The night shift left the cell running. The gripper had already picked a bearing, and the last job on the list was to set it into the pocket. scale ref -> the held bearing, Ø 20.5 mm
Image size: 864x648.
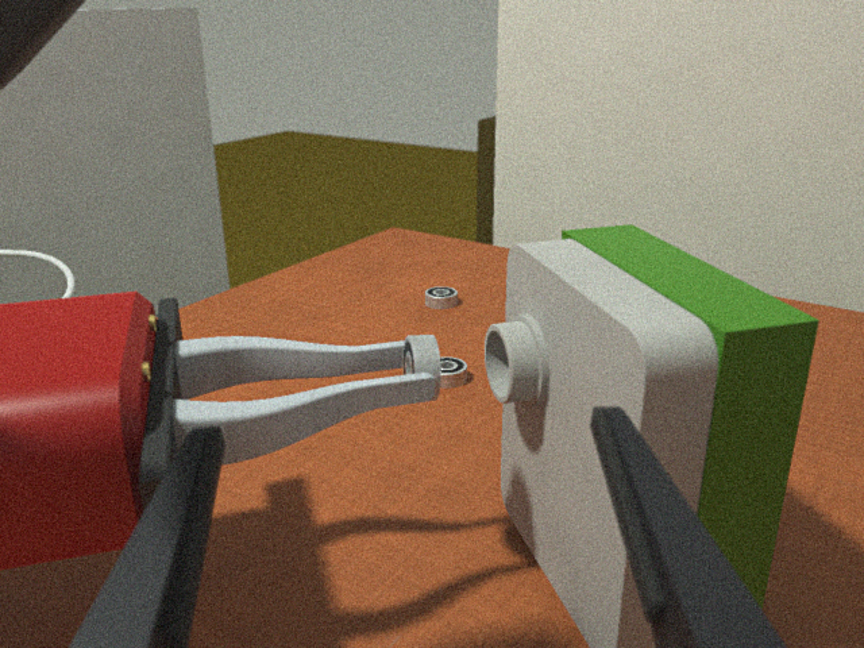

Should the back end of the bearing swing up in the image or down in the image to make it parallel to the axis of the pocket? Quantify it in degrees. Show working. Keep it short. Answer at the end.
Leading end at (433, 367)
10 mm back along its center line: (401, 369)
If it were straight, that would be at (401, 371)
The difference has a component of 2.5 px up in the image
At about 3.27 px/mm, that's 2.5 / 3.27 = 0.8 mm
Its back end leans asin(0.8 / 10) = 5° that way, so its leading end points down in the image
=> down, 5°
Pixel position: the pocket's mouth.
(497, 364)
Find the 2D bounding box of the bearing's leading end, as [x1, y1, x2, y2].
[426, 334, 441, 400]
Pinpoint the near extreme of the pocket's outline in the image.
(508, 362)
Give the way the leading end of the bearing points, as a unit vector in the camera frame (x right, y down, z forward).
[0.97, -0.04, 0.22]
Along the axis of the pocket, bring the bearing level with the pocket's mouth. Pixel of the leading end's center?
(493, 359)
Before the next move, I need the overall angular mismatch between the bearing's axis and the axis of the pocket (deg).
5°
